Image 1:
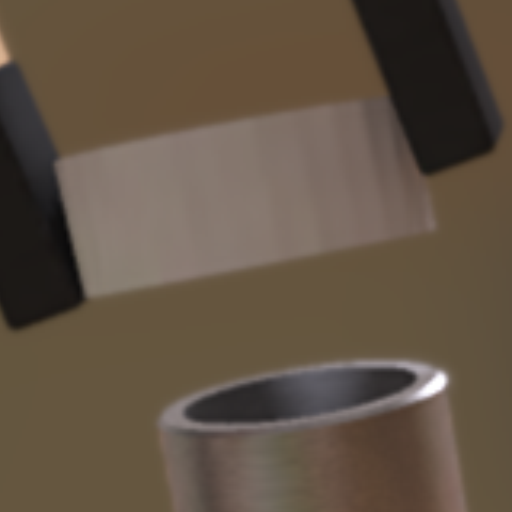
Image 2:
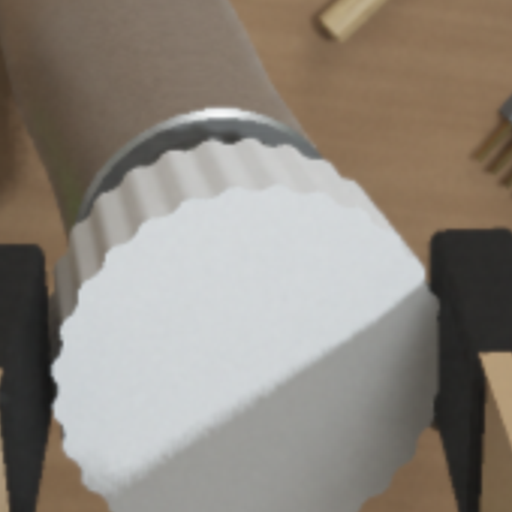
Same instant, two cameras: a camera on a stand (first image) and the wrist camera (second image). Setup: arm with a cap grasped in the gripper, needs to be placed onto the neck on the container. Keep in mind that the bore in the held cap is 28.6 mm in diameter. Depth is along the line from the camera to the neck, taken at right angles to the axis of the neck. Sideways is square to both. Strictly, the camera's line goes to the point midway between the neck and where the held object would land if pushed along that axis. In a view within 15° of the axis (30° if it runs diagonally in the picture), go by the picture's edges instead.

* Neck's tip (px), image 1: (300, 394)
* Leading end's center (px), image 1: (262, 263)
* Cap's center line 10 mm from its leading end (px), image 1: (238, 157)
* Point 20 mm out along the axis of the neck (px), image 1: (263, 186)
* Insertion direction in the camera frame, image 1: [0.12, 0.94, 0.33]
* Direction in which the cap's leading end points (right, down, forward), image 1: [0.19, 0.96, 0.20]
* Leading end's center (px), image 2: (228, 312)
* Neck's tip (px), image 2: (210, 238)
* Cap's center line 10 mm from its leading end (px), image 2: (248, 360)
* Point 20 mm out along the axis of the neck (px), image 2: (261, 347)
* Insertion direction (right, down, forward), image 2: [-0.24, -0.36, 0.90]
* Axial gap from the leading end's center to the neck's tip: 13.0 mm
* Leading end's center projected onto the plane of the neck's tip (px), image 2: (198, 244)
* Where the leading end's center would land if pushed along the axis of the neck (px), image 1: (286, 397)

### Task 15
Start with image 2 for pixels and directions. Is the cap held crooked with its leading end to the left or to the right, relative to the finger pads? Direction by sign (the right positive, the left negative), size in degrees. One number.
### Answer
-9

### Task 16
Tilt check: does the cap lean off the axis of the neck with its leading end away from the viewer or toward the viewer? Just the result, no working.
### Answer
Away

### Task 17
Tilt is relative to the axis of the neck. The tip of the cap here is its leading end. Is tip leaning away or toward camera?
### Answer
away
